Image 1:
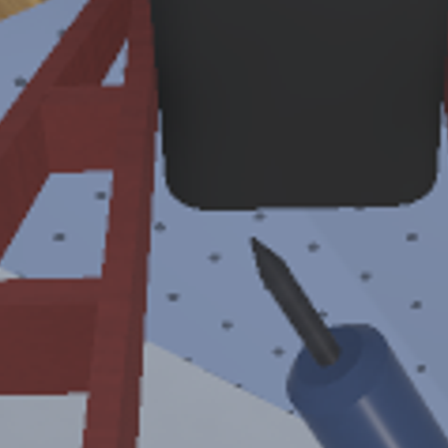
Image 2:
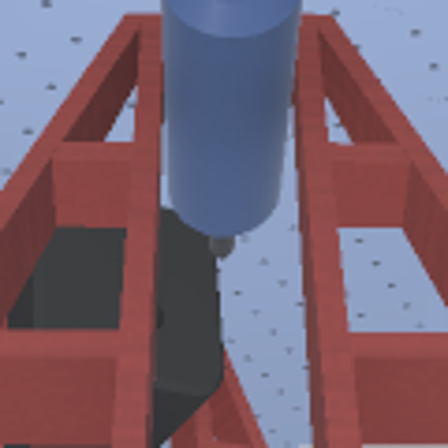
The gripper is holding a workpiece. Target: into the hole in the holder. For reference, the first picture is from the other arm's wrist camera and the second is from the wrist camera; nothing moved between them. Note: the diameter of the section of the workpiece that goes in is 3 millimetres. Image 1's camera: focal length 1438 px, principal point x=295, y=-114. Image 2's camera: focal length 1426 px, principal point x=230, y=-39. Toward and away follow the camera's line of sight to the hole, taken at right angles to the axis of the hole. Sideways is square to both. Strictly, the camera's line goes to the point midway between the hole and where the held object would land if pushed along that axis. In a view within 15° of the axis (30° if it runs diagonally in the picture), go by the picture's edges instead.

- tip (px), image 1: x=251, y=237
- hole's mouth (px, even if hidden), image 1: x=276, y=138
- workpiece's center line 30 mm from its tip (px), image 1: x=377, y=429
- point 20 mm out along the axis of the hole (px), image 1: x=279, y=273
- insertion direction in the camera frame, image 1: [0.00, -0.80, -0.60]
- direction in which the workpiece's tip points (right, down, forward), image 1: [-0.44, -0.80, -0.41]
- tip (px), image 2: x=221, y=259
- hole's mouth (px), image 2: x=149, y=314
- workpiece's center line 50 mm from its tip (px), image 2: x=230, y=31
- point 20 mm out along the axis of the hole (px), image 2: x=222, y=227
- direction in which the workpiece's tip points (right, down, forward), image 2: [-0.02, 0.57, 0.82]
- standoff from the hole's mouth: 14.1 mm
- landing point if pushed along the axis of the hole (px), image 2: x=169, y=318
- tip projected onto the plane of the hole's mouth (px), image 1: x=248, y=140

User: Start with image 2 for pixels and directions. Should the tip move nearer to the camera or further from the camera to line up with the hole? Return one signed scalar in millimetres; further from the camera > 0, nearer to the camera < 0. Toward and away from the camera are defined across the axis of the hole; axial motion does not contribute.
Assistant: -1.6

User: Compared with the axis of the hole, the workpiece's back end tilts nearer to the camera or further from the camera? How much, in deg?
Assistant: nearer, 24°

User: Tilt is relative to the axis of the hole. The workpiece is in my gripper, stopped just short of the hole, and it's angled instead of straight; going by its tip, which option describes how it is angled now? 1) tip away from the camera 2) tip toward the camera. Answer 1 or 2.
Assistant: 1

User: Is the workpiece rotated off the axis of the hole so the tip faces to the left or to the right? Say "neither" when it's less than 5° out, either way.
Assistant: right

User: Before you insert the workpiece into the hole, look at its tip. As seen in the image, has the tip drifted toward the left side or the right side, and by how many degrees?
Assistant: The right side, 15 degrees

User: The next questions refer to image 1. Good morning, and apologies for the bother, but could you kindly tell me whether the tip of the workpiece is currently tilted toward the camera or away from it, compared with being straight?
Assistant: Away

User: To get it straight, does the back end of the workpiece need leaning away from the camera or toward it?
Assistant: Away from the camera
